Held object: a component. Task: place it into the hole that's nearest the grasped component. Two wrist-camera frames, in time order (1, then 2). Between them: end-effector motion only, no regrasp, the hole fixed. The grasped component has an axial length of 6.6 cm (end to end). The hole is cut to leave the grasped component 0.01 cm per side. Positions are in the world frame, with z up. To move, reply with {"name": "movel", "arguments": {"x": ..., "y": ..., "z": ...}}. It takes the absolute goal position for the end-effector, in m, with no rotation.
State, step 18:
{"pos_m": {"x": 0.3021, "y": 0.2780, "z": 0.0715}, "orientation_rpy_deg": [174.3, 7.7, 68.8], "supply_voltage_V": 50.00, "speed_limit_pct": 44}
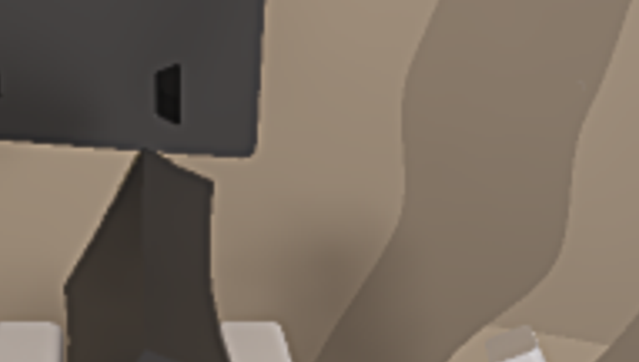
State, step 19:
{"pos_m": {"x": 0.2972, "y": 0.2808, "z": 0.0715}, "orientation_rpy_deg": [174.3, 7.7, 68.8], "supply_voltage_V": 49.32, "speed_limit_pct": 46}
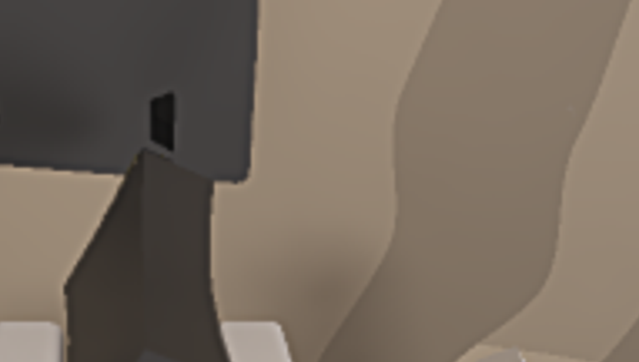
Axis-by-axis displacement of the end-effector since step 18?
{"x": -0.0049, "y": 0.0028, "z": 0.0000}
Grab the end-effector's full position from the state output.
{"x": 0.2972, "y": 0.2808, "z": 0.0715}
